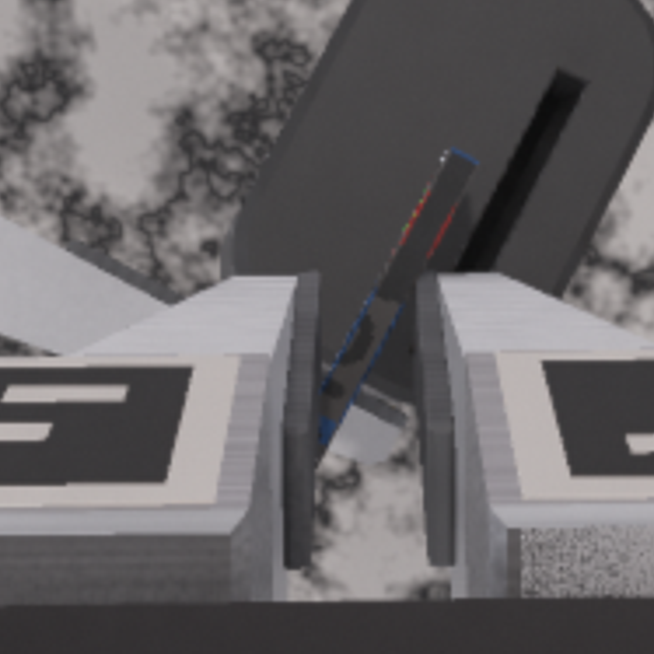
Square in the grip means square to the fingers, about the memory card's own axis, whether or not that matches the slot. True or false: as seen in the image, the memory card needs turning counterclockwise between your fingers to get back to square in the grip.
True
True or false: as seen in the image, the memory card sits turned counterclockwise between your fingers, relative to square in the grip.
False
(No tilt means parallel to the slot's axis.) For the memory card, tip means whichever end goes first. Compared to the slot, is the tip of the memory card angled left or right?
Right.
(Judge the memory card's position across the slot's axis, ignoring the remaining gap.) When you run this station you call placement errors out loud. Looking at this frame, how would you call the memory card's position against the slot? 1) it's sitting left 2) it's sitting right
1
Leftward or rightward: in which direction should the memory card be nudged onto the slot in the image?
Rightward
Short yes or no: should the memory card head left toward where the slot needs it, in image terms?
No
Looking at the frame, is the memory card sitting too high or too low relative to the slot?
Too low
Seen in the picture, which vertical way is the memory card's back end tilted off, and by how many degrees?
Down, 3°
